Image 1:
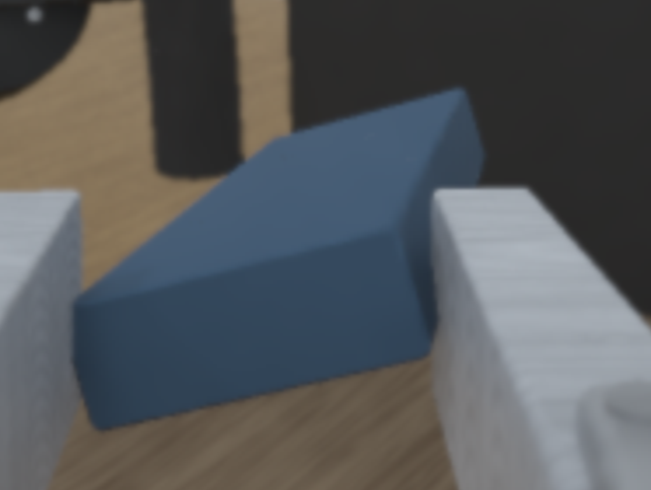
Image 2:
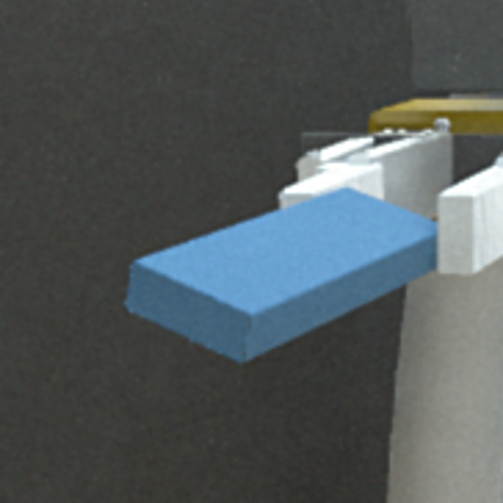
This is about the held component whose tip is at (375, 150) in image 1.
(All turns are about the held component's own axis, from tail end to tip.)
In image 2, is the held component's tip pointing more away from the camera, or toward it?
Toward
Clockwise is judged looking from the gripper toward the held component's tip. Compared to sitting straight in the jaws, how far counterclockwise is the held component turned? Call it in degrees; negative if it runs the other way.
16
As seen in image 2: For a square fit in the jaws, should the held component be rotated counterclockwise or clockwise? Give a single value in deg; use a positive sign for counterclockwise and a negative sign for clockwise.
16
